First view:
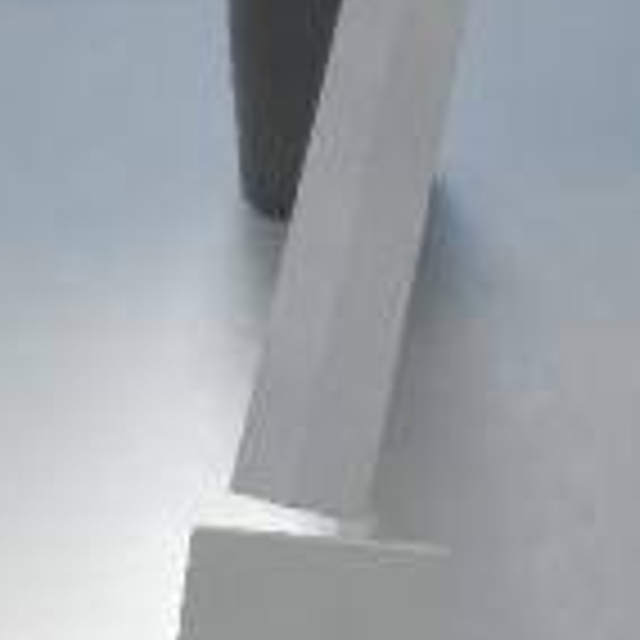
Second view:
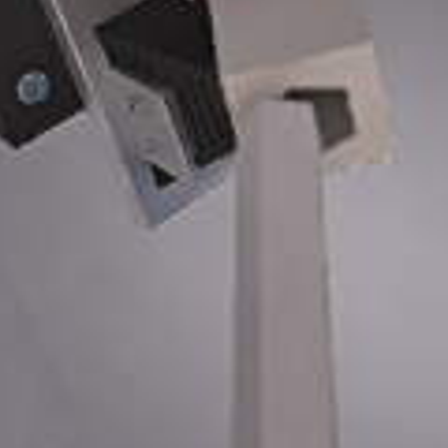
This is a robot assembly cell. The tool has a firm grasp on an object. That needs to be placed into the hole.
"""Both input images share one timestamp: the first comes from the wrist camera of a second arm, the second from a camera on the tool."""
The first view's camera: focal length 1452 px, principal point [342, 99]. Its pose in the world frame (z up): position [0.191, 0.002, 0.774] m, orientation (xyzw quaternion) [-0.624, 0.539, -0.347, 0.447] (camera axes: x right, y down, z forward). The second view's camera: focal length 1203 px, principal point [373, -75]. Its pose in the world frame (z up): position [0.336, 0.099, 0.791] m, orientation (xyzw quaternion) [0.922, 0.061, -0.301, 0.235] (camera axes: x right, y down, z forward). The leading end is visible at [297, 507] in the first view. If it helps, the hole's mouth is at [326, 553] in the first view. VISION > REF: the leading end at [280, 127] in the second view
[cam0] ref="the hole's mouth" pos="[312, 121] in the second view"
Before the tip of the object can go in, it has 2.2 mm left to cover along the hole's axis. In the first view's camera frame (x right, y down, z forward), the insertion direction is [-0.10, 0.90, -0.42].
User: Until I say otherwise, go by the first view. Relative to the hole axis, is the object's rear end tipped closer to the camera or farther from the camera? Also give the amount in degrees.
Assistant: 8 degrees closer

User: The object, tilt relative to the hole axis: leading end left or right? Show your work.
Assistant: Leading end at [297, 507]
30 mm back along its center line: [391, 75]
If it were straight, that would be at [341, 88]
The difference has a component of 48.3 px right
At about 13.85 px/mm, that's 48.3 / 13.85 = 3.5 mm
Its rear end leans asin(3.5 / 30) = 7° that way, so its leading end points left
So: left

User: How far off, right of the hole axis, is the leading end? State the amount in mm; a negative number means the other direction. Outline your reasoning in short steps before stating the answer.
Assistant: Leading end at [297, 507], hole at [326, 553]
Gap along the axis ≈ 2.2 mm
Pushed straight in, it lands at [293, 543]
Its miss has a component of 33.9 px left
Scale that way ≈ 15.31 px/mm
Offset = 33.9 / 15.31 = 2.2 mm
So: -2.2

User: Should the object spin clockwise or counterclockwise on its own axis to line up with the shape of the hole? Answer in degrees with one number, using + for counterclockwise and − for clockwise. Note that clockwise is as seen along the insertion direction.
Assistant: 1

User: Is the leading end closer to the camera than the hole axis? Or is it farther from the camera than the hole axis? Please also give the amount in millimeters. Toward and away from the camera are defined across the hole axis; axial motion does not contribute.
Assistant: 3.2 mm closer

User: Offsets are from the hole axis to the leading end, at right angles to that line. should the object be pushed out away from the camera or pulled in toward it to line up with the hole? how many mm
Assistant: pushed out away from the camera, 3.2 mm
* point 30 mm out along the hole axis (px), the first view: [366, 136]
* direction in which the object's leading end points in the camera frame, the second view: [-0.08, -0.59, 0.81]
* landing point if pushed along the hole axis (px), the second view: [278, 114]

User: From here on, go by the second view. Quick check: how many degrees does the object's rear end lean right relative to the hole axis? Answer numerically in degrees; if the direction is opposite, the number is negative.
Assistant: -7
